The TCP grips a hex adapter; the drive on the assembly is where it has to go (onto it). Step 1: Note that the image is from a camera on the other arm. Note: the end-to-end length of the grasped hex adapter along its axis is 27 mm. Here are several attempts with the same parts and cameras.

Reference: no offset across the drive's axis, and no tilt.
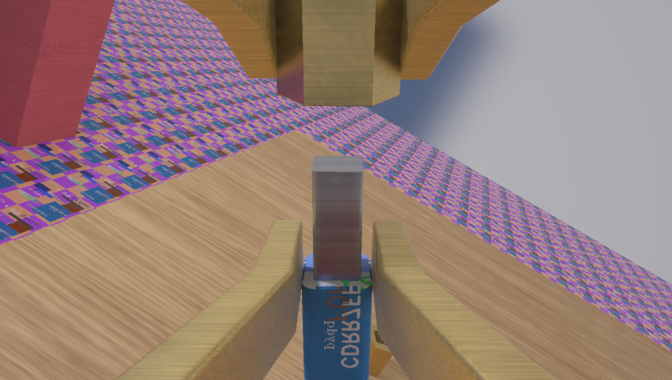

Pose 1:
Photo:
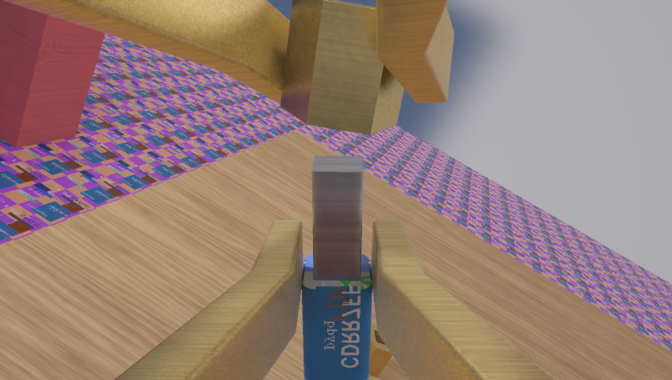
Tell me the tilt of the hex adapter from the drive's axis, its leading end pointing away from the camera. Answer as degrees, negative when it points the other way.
0
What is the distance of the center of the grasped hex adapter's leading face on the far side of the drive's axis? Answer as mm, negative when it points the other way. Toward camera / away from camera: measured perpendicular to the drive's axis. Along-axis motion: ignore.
2.7
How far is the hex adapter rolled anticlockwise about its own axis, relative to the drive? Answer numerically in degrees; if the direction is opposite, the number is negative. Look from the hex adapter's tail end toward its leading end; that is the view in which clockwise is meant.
0
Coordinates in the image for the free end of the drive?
(337, 163)
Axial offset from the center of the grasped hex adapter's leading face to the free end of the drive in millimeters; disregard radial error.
11.4 mm
